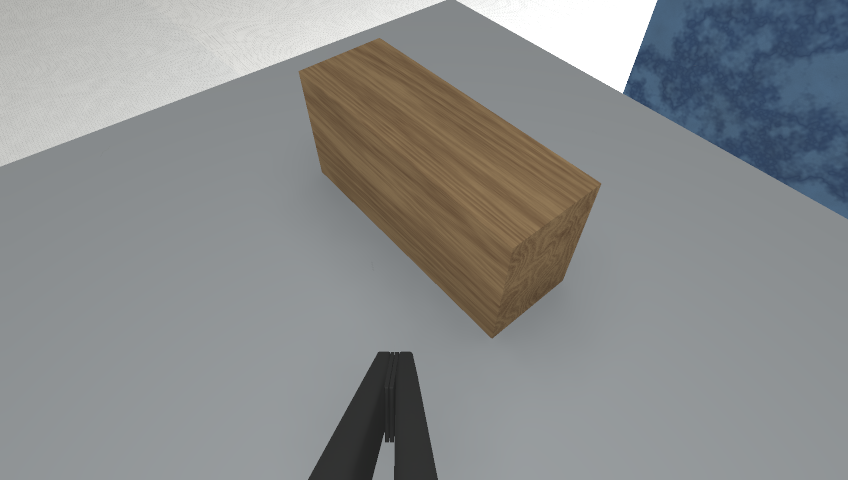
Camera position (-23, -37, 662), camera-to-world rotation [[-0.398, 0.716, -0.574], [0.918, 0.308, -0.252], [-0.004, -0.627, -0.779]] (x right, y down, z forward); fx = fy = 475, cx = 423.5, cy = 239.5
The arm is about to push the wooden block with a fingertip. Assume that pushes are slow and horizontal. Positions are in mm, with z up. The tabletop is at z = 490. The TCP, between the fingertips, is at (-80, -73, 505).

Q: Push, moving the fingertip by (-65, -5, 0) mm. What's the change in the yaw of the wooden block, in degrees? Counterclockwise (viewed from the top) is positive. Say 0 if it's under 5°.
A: 17

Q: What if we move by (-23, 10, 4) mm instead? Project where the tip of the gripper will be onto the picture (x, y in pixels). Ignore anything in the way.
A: (446, 326)

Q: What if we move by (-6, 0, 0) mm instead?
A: (402, 360)

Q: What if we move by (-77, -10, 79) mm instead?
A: (458, 44)

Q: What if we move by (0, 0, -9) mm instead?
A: (396, 386)
